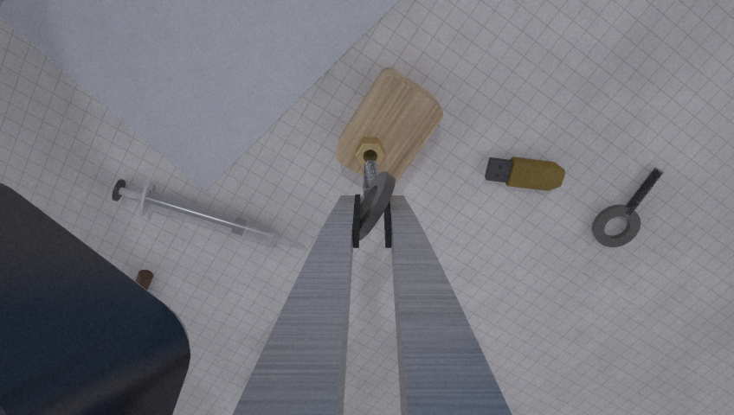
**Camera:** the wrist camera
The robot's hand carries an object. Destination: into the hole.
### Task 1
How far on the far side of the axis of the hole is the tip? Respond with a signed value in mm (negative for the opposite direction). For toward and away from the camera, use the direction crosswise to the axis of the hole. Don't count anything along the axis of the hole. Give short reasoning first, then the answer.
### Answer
Tip at (370, 166), hole at (370, 156)
Gap along the axis ≈ 26.7 mm
Pushed straight in, it lands at (370, 145)
Its miss has a component of 10.7 px to the near side
Scale that way ≈ 2.01 px/mm
Offset = 10.7 / 2.01 = 5.3 mm
=> -5.3

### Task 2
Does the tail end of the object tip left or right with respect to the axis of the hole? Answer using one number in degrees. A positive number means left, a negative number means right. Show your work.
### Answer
Tip at (370, 166)
50 mm back along its center line: (370, 220)
If it were straight, that would be at (370, 220)
The difference has a component of 0.2 px left
At about 3.01 px/mm, that's 0.2 / 3.01 = 0.1 mm
Its tail end leans asin(0.1 / 50) = 0° that way
=> 0
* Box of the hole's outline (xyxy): [363, 149, 377, 163]
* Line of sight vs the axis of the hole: 20°
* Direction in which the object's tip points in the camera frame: [0.00, -0.44, 0.90]
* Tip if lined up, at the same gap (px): (370, 177)
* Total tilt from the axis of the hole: 0°
